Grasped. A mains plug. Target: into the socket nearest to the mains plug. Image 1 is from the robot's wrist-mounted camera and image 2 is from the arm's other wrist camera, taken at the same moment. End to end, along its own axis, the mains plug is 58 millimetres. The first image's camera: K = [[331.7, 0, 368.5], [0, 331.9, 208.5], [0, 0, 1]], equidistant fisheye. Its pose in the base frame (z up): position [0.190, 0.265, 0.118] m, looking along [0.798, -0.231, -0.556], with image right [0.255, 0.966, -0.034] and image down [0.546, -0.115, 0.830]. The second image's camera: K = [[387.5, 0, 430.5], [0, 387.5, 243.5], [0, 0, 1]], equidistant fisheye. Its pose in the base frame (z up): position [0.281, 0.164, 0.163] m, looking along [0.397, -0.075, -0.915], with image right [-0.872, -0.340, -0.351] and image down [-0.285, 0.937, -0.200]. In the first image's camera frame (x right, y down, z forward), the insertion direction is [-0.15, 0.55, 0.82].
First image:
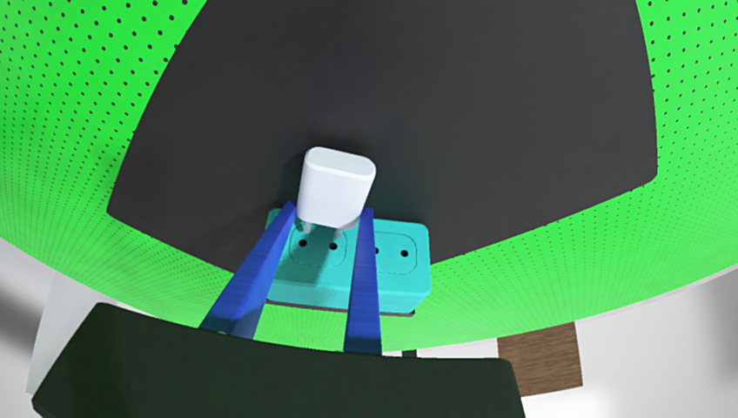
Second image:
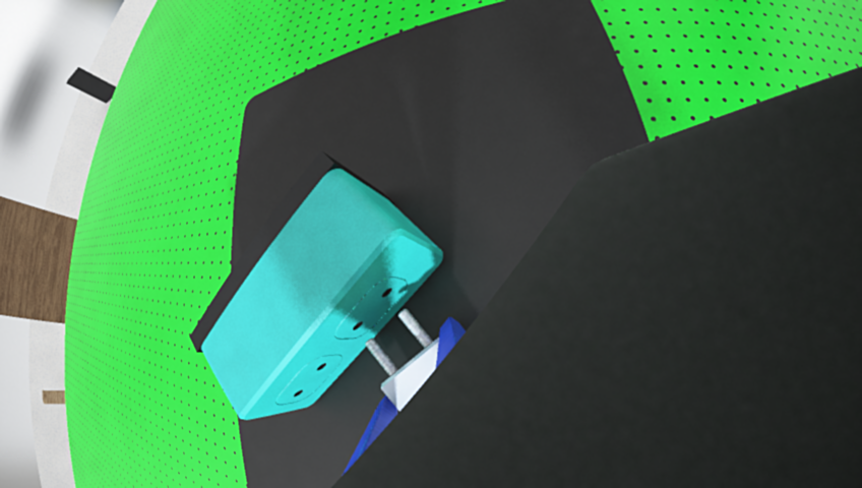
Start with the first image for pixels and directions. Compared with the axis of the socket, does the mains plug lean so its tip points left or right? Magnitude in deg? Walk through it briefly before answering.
Tip at (321, 234)
50 mm back along its center line: (337, 173)
If it were straight, that would be at (325, 183)
The difference has a component of 12.2 px right
At about 2.06 px/mm, that's 12.2 / 2.06 = 5.9 mm
Its back end leans asin(5.9 / 50) = 7° that way, so its tip points left
Final answer: Left, 7 degrees
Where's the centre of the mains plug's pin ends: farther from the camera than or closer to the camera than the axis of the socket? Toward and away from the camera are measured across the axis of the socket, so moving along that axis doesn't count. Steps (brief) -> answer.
The first image: tip at (321, 234), socket at (318, 244)
The second image: tip at (384, 326), socket at (372, 309)
Let g be the gap along the axis, d the offset away from the first image's camera, and s the offset to the right in the first image
s ≈ 2.0 mm
In the first image it looks 6.4 mm out along the axis: 0.45 g + 0.89 d - 0.01 s = 6.4
In the second image it looks 8.5 mm out along the axis: 0.93 g + 0.35 d + 0.15 s = 8.5
Solving: g = 7.5 mm, d = 3.4 mm
Final answer: Farther
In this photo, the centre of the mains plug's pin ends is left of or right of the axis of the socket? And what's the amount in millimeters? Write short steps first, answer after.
Tip at (321, 234), socket at (318, 244)
Gap along the axis ≈ 7.6 mm
Pushed straight in, it lands at (321, 240)
Its miss has a component of 3.3 px right
Scale that way ≈ 1.61 px/mm
Offset = 3.3 / 1.61 = 2.0 mm
Final answer: Right, 2.0 mm
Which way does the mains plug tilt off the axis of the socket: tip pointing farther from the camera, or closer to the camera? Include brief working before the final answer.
Tip at (321, 234)
50 mm back along its center line: (337, 173)
If it were straight, that would be at (325, 183)
The difference has a component of 11.7 px farther from the camera
At about 1.62 px/mm, that's 11.7 / 1.62 = 7.2 mm
Its back end leans asin(7.2 / 50) = 8° that way, so its tip points closer to the camera
Final answer: Closer
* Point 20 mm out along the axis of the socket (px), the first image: (318, 228)
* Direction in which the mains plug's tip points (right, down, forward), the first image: [-0.26, 0.65, 0.71]
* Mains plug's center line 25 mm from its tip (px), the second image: (423, 374)
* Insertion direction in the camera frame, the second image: [-0.66, -0.63, 0.39]
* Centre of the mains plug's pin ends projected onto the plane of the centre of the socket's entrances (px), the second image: (373, 313)
